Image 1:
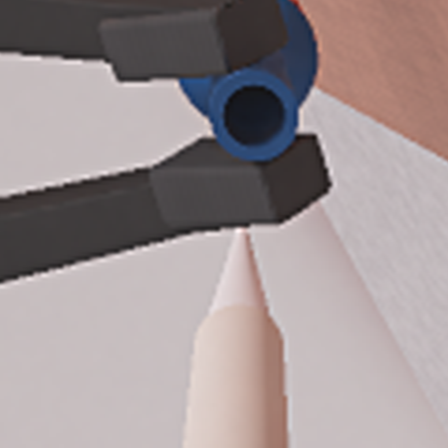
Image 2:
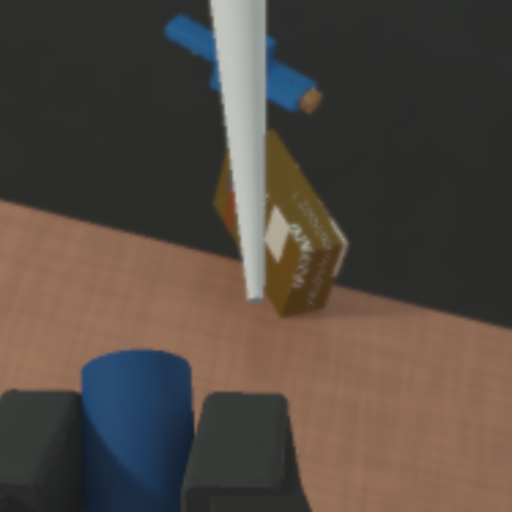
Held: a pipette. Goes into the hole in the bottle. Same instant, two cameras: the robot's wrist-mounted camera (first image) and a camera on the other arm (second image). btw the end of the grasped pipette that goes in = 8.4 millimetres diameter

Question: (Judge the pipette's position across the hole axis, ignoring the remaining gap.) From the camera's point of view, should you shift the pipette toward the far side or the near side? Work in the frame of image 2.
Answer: The far side
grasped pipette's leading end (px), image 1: (242, 232)
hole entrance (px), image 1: (254, 116)
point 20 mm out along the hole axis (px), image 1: (257, 138)
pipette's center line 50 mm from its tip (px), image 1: (239, 336)
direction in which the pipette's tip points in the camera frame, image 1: [-0.11, -0.32, 0.94]
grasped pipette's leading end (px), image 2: (255, 300)
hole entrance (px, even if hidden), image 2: (136, 371)
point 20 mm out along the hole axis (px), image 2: (130, 220)
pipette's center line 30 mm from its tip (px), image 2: (243, 77)
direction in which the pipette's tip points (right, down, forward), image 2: [0.07, 0.91, -0.41]
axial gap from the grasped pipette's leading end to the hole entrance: 5 mm
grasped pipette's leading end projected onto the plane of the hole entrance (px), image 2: (259, 338)
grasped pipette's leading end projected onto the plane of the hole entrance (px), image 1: (241, 226)
